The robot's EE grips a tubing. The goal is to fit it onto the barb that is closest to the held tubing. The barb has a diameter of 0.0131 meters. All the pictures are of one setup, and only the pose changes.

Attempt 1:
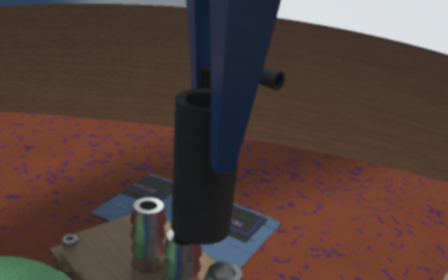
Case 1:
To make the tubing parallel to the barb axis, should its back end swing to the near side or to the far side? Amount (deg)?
0 degrees
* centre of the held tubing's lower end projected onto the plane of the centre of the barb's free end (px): (200, 234)

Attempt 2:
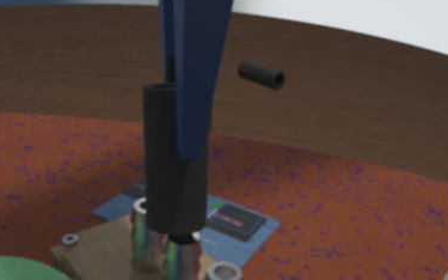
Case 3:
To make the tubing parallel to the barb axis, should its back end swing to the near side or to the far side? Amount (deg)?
near side, 12 degrees
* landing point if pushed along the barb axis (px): (175, 235)

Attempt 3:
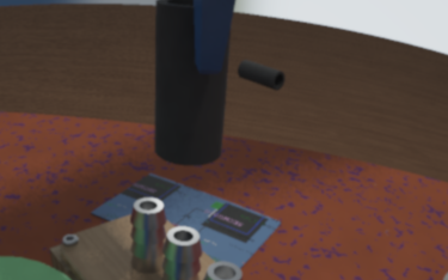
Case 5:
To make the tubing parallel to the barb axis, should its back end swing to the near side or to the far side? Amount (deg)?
0 degrees
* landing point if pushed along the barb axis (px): (183, 235)

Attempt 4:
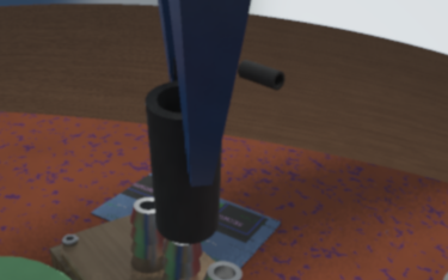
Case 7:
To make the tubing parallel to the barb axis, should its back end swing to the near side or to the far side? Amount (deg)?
far side, 11 degrees
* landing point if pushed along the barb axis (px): (185, 244)

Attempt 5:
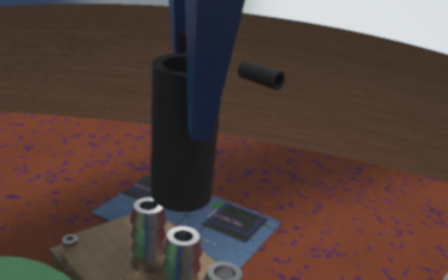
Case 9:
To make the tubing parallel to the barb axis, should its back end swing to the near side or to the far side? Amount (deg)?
far side, 4 degrees
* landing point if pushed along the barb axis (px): (179, 227)
